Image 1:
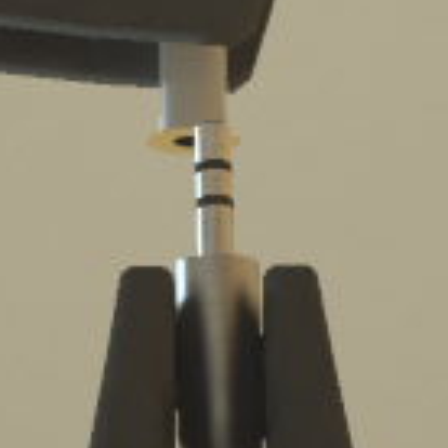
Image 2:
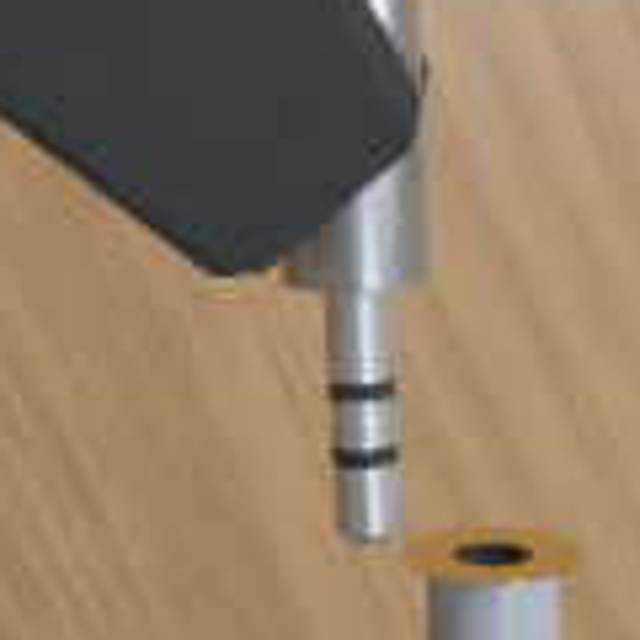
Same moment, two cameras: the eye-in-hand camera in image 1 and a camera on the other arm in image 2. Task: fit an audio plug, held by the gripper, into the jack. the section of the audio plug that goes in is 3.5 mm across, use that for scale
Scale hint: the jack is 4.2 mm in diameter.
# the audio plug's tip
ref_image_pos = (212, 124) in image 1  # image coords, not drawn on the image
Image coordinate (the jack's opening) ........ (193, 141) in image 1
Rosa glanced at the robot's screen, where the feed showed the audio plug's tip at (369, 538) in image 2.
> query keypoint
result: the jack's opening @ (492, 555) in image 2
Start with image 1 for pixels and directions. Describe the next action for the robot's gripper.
Tilt the audio plug's rear end 3 degrees away from the viewer, pivoting on its leading end. Move the audio plug 2 mm to the left and 7 mm away from the viewer. Then push it straight in.
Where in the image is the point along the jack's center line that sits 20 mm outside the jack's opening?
(193, 343)
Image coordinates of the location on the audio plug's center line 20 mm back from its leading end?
(218, 330)
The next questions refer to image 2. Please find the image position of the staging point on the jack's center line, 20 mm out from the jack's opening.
(496, 178)
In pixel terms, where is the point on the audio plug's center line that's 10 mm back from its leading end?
(359, 353)
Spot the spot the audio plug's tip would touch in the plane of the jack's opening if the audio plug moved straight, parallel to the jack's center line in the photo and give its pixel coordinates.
(369, 542)
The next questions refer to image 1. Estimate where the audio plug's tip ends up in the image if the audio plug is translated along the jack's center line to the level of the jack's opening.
(212, 121)
